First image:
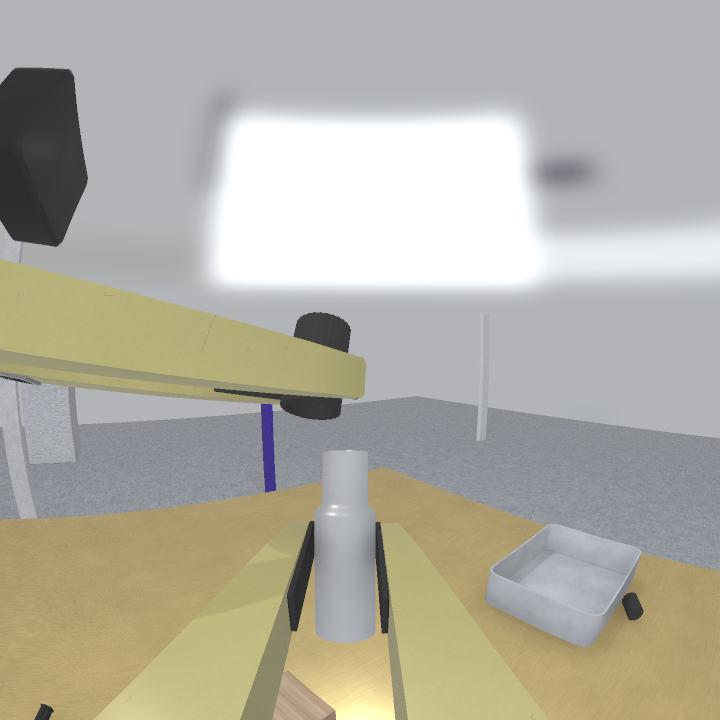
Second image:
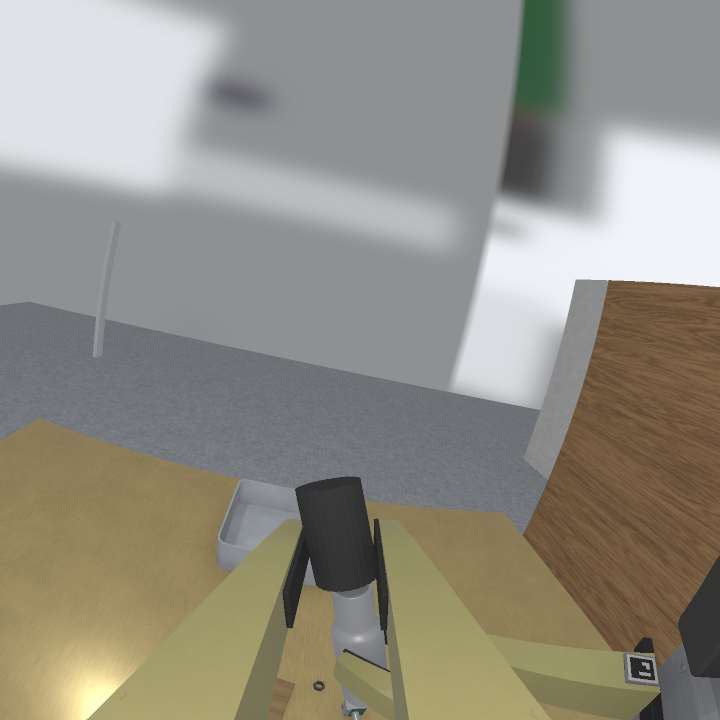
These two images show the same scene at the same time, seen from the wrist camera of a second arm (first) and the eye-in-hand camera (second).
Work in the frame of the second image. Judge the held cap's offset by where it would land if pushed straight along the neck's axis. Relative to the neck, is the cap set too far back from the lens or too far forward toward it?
Too far forward toward the lens, 12 mm.

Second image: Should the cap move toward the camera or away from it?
away

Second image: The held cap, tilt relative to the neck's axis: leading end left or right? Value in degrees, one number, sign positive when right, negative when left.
5

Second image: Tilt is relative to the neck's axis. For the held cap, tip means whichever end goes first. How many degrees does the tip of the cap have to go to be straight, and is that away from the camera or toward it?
10°, away from the camera
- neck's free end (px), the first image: (345, 451)
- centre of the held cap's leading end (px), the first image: (310, 410)
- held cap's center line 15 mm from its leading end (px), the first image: (317, 366)
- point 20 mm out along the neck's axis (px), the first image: (345, 390)
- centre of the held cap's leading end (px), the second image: (347, 577)
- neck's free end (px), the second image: (351, 586)
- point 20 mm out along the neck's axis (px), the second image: (345, 537)
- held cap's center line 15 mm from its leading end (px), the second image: (337, 532)
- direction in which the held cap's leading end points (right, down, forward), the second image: [0.18, 0.97, -0.16]
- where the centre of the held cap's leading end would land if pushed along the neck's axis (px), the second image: (351, 608)
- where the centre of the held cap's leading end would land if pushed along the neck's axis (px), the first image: (309, 449)
